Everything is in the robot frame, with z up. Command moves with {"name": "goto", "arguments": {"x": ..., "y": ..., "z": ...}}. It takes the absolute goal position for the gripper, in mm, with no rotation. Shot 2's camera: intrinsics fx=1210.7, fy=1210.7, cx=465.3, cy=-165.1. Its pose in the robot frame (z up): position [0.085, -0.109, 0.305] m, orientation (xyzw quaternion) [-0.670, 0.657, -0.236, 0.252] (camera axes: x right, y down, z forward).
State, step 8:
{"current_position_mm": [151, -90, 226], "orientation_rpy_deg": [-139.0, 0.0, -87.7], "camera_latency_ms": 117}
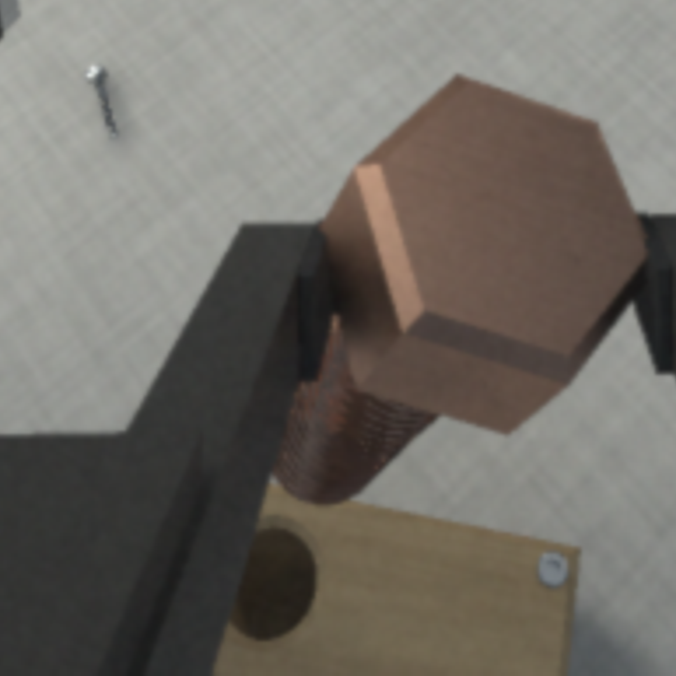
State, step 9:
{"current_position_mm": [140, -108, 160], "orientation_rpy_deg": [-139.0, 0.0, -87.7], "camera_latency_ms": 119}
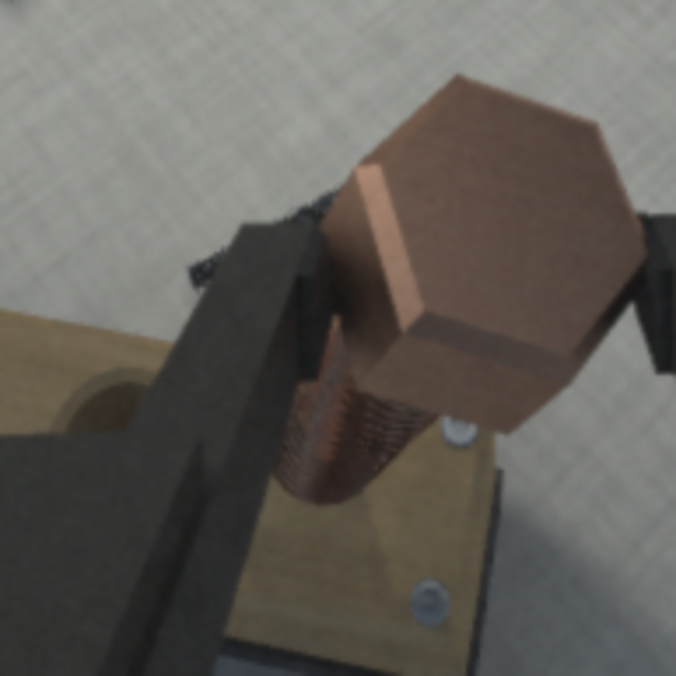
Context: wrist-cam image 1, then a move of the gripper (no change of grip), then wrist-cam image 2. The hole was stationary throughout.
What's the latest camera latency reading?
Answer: 119 ms

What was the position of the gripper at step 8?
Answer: [151, -90, 226]

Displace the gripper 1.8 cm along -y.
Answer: {"name": "goto", "arguments": {"x": 140, "y": -126, "z": 160}}
